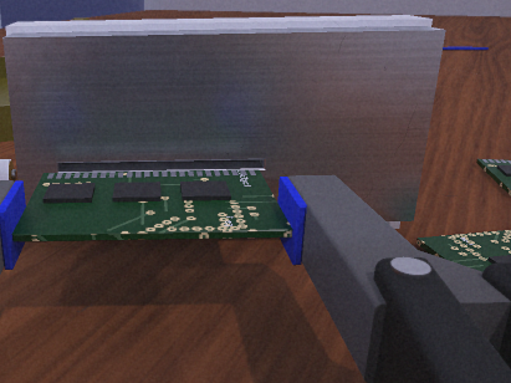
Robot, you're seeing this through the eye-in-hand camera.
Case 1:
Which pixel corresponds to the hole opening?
[160, 166]
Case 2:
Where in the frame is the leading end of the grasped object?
[151, 174]
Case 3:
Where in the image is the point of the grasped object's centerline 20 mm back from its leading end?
[151, 207]
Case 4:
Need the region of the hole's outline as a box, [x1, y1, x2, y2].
[57, 159, 264, 172]
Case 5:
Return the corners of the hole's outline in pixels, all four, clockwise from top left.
[57, 163], [264, 159], [264, 168], [58, 172]
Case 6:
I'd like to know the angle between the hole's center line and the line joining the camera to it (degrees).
19
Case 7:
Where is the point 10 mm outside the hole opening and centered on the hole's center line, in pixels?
[161, 180]
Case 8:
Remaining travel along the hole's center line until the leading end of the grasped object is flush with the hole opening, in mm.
7.4 mm
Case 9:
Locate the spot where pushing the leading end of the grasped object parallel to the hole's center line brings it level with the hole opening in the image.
[151, 164]
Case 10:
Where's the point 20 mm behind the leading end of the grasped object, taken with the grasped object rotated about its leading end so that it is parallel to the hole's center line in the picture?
[151, 207]
